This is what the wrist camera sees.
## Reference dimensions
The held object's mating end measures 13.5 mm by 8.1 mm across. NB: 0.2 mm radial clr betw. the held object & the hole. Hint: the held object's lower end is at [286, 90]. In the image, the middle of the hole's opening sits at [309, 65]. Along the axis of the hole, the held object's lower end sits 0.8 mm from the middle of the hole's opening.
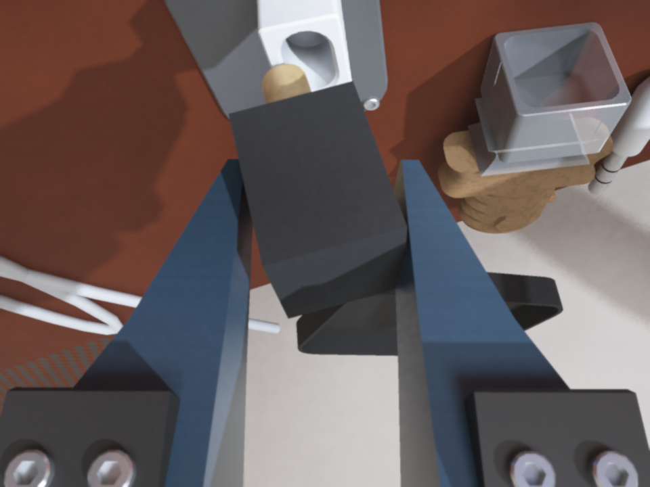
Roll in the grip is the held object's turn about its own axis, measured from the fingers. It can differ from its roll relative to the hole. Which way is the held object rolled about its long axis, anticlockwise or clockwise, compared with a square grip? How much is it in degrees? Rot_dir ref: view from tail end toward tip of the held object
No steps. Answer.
Anticlockwise, 6 deg

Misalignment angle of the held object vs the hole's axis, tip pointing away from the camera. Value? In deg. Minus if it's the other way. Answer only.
+1

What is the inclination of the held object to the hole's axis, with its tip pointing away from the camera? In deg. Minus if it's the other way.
+1

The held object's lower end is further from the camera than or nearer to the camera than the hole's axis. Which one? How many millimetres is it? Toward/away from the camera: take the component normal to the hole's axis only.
Further, 5.0 mm

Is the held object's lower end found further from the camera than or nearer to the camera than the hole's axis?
Further

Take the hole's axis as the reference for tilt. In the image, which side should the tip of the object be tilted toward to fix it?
Right

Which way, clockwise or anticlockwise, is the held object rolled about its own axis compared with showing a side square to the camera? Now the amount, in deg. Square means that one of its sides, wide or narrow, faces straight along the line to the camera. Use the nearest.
Clockwise, 2 deg

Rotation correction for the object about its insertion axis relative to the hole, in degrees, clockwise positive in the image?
-4

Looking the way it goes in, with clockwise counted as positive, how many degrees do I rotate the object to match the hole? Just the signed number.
-4

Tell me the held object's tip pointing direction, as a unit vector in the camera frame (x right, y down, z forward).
[-0.25, -0.86, 0.45]

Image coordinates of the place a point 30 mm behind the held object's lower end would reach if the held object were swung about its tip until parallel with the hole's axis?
[296, 239]

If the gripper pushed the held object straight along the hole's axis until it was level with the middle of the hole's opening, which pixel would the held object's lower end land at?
[286, 87]

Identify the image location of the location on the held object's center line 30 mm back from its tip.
[327, 232]
